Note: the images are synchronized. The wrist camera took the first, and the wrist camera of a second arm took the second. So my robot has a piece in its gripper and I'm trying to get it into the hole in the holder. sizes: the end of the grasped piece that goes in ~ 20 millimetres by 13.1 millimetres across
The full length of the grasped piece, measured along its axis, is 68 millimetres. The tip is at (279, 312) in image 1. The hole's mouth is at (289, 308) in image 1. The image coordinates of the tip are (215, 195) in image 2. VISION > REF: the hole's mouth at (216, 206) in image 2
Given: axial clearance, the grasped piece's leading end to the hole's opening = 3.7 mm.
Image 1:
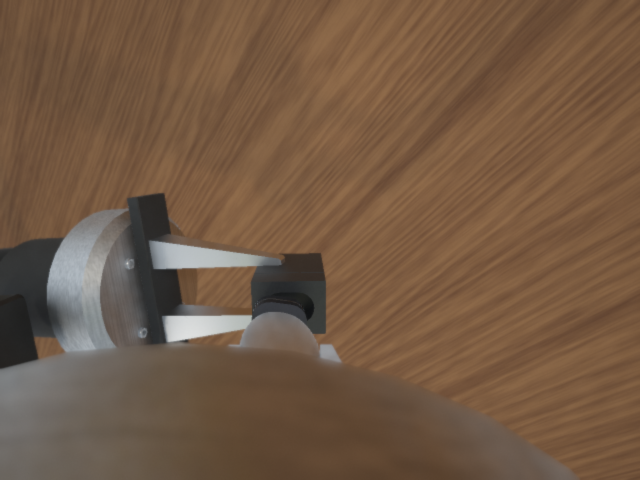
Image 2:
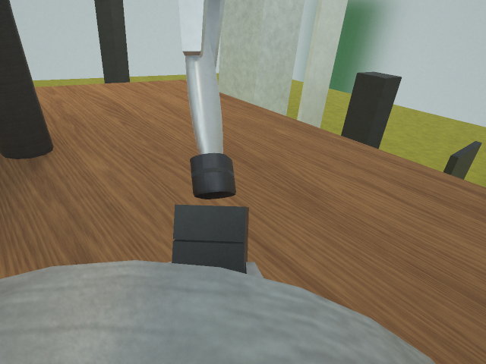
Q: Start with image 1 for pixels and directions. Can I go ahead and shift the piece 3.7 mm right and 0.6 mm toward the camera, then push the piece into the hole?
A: No. Swing the piece's back end 3 deg left and 10 deg away from the camera, pivoting on its tip. Twist it 10 deg counterclockwise, as seen from its back end. Then make that move, and guide it straight in.

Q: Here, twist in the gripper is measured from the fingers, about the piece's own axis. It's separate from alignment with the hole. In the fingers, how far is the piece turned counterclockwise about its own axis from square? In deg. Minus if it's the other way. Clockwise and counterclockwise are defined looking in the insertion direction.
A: -9
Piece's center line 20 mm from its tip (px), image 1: (279, 326)
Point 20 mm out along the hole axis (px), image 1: (287, 330)
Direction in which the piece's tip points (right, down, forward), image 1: [-0.10, -0.06, 0.99]
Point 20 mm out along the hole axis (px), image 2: (218, 152)
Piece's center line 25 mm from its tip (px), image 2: (208, 129)
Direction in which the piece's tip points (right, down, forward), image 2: [0.12, 0.98, -0.17]
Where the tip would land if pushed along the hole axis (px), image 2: (215, 206)
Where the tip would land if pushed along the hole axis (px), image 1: (279, 308)
